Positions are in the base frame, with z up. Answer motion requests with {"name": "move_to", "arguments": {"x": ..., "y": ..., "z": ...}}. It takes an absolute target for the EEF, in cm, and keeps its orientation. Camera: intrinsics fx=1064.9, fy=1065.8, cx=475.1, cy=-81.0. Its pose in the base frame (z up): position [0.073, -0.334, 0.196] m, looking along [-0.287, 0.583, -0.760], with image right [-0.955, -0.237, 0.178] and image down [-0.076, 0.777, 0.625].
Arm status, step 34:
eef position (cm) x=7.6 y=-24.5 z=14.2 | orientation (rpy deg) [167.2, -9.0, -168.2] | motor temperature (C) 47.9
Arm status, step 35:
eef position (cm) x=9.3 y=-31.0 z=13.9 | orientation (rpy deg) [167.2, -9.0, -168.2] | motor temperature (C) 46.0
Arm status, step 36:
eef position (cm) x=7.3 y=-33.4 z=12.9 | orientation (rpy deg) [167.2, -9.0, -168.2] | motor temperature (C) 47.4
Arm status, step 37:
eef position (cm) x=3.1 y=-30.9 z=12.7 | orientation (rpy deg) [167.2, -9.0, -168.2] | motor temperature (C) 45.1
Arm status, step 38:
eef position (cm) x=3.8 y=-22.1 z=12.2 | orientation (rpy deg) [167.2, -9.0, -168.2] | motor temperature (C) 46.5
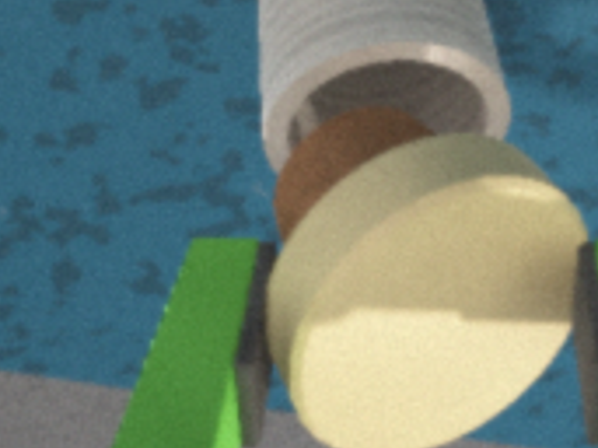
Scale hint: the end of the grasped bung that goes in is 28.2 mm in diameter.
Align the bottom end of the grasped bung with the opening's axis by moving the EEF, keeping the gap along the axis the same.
{"name": "move_to", "arguments": {"x": 3.3, "y": -22.4, "z": 12.2}}

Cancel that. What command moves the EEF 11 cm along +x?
{"name": "move_to", "arguments": {"x": 14.8, "y": -22.1, "z": 12.2}}

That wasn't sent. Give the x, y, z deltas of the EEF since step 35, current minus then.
x=-5.5 y=8.9 z=-1.7
